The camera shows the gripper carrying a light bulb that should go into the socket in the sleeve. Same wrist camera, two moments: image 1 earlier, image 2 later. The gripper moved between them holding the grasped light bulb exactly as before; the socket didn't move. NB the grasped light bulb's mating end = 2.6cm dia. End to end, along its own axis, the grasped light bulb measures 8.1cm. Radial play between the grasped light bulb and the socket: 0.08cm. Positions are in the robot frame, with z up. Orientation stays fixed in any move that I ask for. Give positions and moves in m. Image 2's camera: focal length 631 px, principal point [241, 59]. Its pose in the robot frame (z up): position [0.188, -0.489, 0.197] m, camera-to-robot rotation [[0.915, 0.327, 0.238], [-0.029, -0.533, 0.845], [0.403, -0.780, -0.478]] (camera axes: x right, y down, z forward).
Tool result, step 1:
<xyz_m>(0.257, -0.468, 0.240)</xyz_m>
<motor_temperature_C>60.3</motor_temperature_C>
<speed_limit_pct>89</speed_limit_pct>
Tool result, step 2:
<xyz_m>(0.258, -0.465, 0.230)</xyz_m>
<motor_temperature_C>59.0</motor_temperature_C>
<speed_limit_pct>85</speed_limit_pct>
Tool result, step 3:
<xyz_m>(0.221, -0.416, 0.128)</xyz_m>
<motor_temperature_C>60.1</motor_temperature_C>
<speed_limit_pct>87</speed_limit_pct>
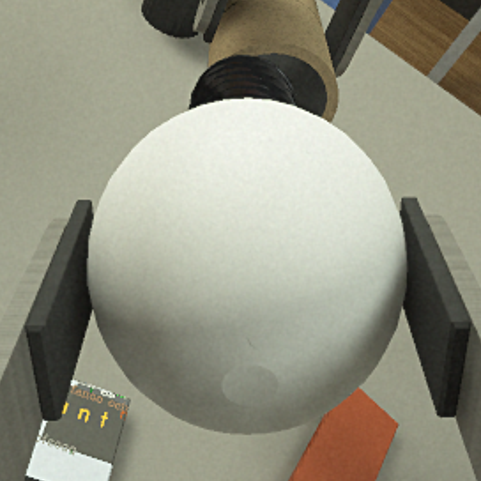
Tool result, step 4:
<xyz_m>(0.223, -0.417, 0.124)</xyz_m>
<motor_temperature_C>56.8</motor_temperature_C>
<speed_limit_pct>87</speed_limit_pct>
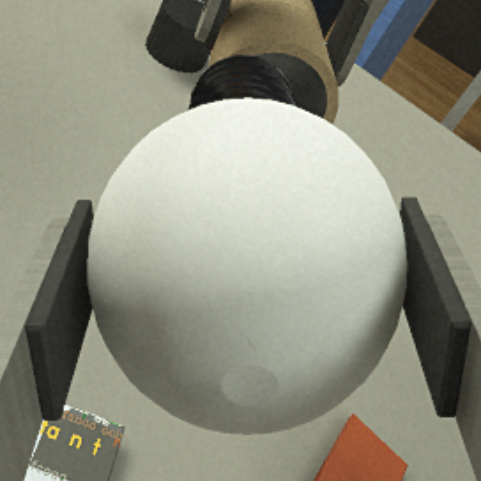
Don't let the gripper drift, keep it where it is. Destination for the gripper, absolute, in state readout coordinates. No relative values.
(0.223, -0.417, 0.124)
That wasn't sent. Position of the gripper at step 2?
(0.258, -0.465, 0.230)
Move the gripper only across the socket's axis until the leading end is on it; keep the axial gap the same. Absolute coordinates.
(0.231, -0.418, 0.125)
